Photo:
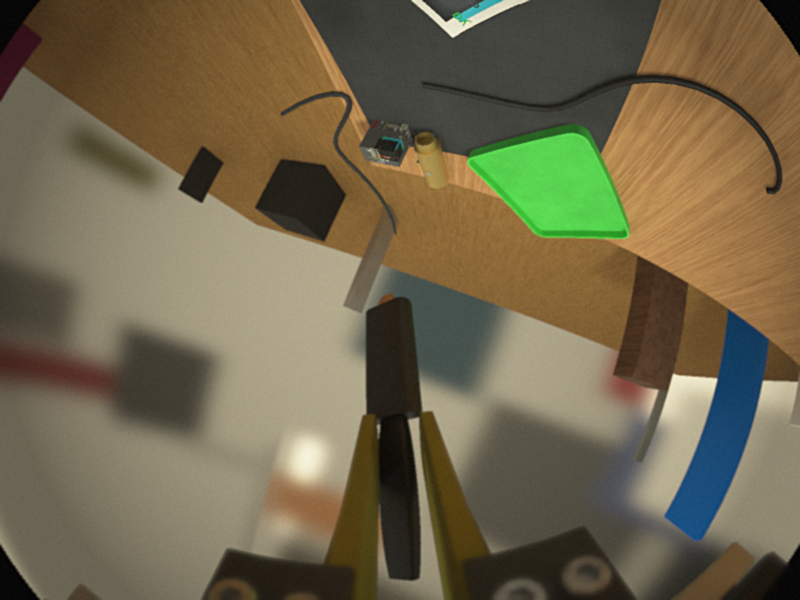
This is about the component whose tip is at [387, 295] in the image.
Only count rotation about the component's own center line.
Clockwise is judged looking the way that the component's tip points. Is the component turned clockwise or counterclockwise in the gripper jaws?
counterclockwise

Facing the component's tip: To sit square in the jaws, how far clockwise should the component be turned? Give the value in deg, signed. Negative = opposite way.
-31

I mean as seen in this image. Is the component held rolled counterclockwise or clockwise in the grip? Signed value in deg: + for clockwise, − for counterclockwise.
-31
